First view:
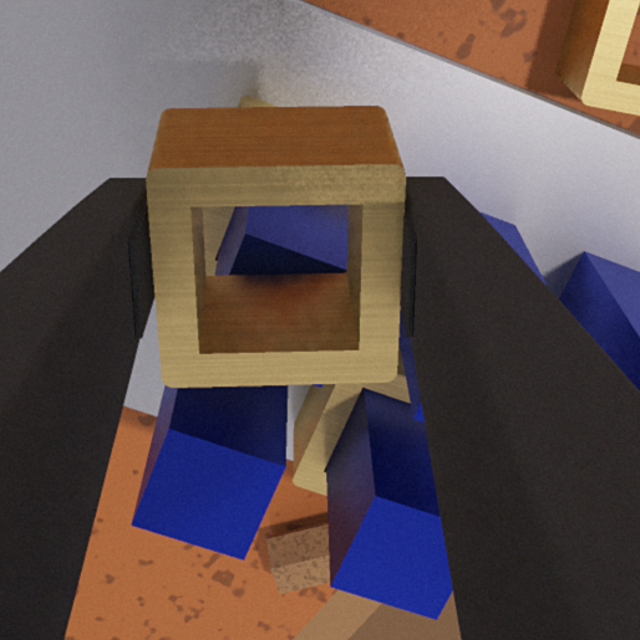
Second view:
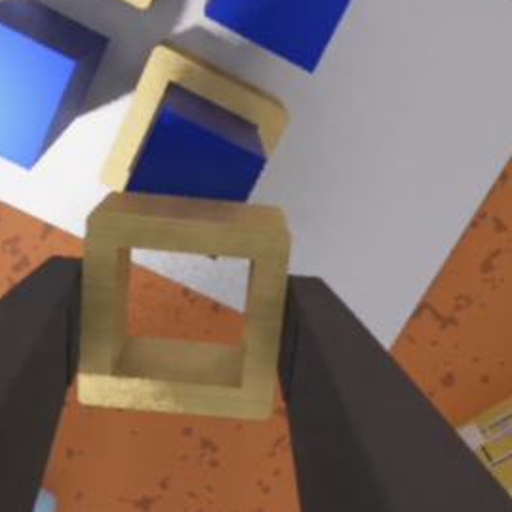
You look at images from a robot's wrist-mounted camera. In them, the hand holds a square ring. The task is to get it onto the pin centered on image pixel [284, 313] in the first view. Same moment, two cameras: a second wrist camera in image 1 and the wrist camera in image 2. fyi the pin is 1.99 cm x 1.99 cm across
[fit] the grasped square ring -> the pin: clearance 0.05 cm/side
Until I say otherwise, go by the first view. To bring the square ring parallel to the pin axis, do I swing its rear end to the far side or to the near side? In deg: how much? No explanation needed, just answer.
5° to the near side
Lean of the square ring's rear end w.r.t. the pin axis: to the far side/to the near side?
Far side
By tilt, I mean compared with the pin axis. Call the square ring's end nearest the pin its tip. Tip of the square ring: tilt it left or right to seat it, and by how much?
Right by 2°
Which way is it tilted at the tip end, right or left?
left
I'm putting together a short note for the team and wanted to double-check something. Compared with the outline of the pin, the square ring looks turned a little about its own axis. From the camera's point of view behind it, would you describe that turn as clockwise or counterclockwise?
Counterclockwise
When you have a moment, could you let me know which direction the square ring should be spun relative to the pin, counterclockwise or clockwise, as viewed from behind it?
Clockwise
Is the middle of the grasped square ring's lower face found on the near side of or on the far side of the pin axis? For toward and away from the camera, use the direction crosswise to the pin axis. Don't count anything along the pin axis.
Near side
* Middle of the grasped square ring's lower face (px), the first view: (275, 210)
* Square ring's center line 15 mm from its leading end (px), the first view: (277, 256)
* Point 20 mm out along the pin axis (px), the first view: (282, 375)
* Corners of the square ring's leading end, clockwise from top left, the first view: (159, 107), (386, 104), (380, 302), (173, 306)
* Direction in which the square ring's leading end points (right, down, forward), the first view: [-0.05, -0.48, 0.88]
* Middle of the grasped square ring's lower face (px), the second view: (188, 284)
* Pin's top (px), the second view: (189, 186)
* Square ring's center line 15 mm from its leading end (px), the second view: (183, 307)
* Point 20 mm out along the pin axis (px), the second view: (187, 215)
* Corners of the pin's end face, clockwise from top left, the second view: (162, 106), (267, 160), (215, 260), (113, 212)
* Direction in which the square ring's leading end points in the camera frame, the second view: [0.02, -0.33, 0.95]
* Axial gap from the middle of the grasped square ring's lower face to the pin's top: 2 mm
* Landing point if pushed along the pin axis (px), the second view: (188, 281)
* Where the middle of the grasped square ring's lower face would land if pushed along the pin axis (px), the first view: (275, 205)
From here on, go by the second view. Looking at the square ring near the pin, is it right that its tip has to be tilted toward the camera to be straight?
Yes
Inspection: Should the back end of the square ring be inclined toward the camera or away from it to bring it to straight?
The back end should be inclined 5° away from the camera.
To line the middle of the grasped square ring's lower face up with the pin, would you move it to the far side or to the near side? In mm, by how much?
17 mm to the near side
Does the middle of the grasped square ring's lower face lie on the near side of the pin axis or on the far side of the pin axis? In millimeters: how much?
17 mm to the far side
